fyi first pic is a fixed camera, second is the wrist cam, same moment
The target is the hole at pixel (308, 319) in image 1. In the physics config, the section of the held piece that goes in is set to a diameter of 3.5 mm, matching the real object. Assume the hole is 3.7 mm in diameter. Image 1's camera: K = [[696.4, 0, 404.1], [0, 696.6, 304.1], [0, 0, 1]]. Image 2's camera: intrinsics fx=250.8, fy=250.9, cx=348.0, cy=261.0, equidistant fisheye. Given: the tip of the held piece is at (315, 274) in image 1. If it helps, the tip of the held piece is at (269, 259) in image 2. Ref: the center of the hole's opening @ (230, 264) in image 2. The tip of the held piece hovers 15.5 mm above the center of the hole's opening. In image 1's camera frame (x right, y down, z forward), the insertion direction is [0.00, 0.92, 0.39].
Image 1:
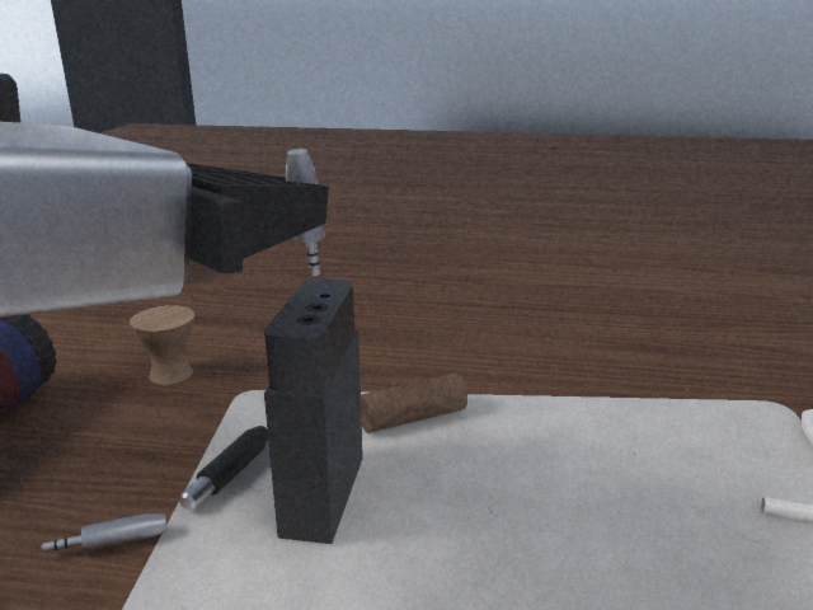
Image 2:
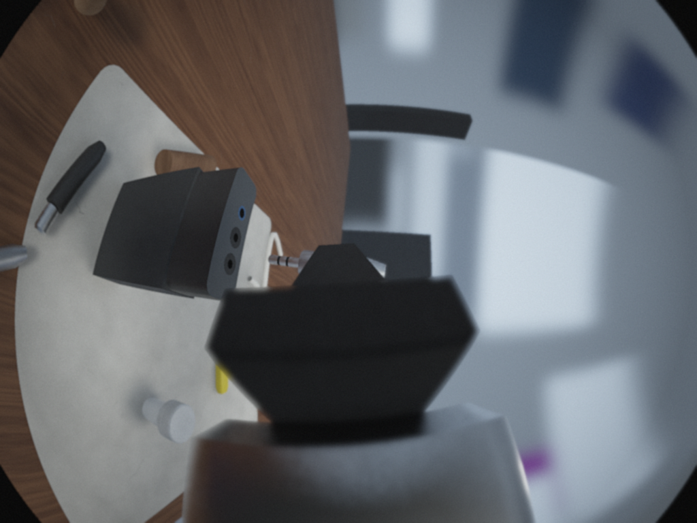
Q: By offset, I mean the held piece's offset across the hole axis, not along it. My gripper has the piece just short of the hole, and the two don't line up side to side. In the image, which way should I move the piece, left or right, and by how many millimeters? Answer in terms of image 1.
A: Left, 3 mm
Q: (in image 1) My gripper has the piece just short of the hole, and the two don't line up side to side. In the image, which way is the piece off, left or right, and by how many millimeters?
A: Right, 3 mm
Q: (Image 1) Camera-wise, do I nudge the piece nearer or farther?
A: nearer
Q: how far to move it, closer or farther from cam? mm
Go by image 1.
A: closer, 3 mm
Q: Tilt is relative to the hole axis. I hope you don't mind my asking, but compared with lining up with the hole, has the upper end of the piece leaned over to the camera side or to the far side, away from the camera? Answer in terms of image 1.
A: Camera side
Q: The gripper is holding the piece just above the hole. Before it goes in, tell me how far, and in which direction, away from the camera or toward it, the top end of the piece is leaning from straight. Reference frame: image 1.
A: 4.0 degrees, toward the camera
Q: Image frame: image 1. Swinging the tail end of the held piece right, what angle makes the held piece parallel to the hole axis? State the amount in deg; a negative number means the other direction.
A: 4.9
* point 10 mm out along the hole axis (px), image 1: (306, 293)
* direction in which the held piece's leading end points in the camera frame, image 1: [0.08, 0.88, 0.46]
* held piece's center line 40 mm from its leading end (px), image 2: (375, 272)
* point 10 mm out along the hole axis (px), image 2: (252, 265)
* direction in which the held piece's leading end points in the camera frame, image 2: [-0.98, -0.12, 0.18]
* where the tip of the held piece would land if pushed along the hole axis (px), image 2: (234, 257)
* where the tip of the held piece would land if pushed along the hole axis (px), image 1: (318, 316)
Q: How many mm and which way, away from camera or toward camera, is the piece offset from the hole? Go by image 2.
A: 3 mm away from the camera.
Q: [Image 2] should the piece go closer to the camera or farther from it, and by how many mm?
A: closer to the camera, 3 mm
